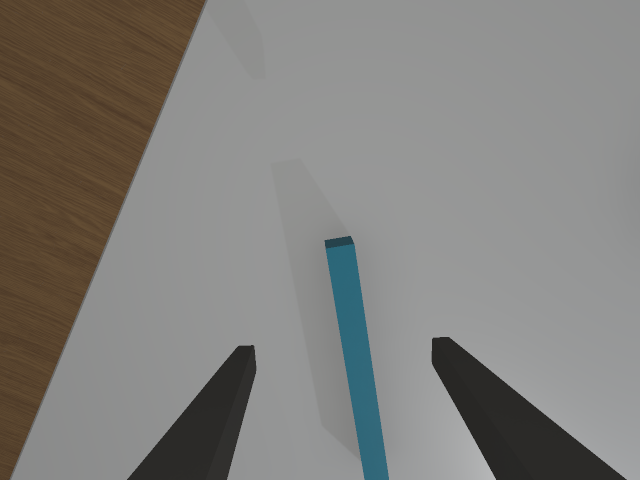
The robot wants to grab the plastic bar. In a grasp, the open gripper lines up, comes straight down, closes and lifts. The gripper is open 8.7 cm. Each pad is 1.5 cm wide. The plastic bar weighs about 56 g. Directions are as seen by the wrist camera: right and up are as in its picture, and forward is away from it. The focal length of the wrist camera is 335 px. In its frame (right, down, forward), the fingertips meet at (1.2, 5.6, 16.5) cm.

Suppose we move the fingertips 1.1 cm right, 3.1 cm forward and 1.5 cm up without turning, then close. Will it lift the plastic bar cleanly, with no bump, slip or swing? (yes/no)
no

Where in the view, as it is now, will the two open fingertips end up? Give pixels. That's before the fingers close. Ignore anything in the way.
(283, 312) and (432, 306)

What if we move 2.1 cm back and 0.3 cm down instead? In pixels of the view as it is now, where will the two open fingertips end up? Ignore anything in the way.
(246, 381) and (448, 372)

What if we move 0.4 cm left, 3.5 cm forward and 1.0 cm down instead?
(260, 354) and (406, 348)
